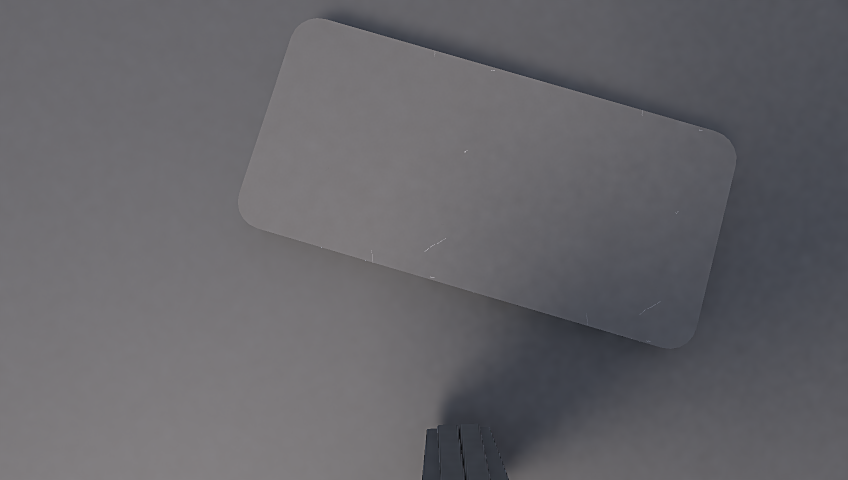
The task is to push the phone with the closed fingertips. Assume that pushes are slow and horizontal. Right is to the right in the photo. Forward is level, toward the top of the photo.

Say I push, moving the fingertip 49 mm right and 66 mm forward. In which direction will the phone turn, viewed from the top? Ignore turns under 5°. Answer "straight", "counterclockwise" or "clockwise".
counterclockwise

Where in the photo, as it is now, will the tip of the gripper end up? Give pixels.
[623, 229]

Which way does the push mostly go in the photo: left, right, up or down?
up

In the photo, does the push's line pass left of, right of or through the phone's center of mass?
Right of it
